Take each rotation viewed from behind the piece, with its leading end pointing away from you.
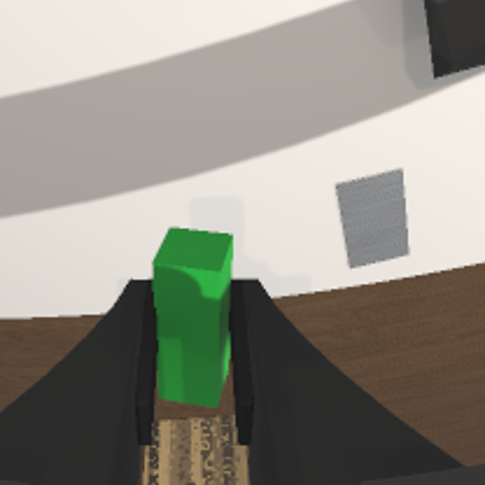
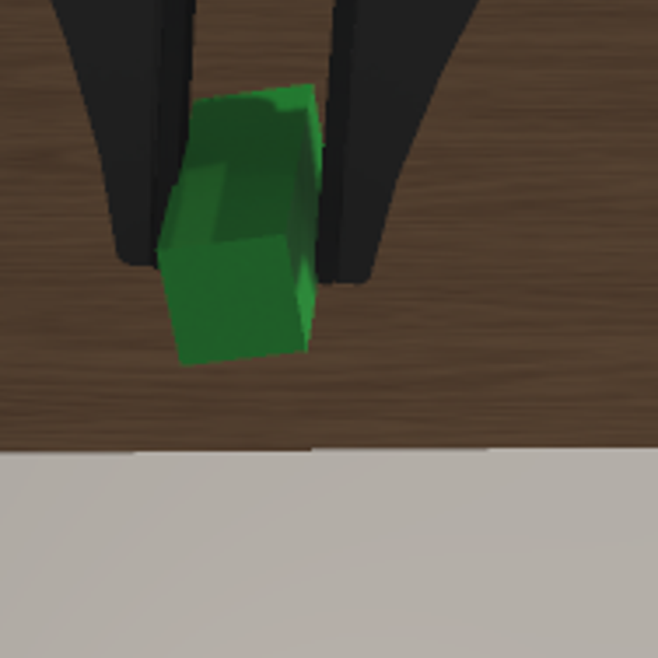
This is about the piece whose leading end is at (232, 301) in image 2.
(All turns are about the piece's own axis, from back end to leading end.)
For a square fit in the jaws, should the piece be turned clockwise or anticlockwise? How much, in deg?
anticlockwise, 13 degrees
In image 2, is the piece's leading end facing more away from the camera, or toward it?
toward
